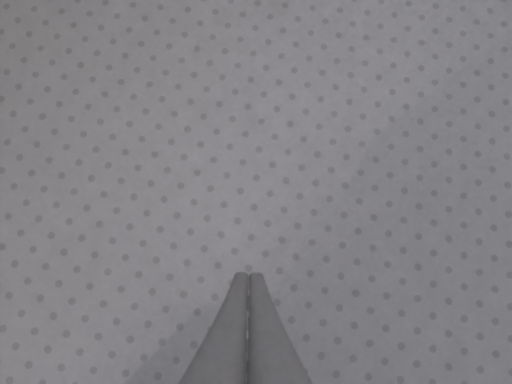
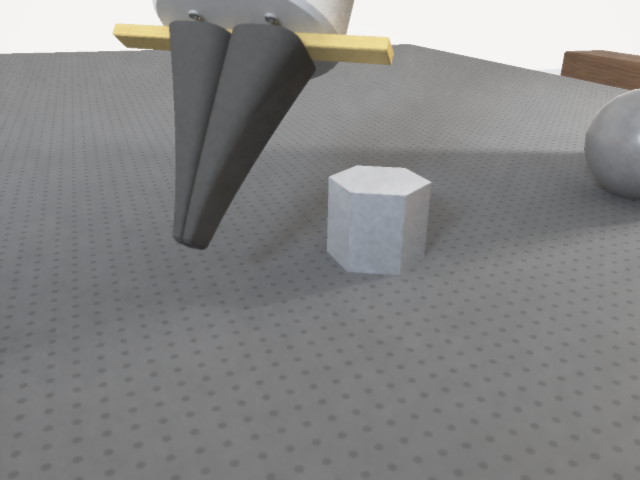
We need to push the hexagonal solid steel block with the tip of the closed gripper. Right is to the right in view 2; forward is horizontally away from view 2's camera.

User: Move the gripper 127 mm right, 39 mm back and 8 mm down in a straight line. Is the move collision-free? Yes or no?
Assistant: Yes
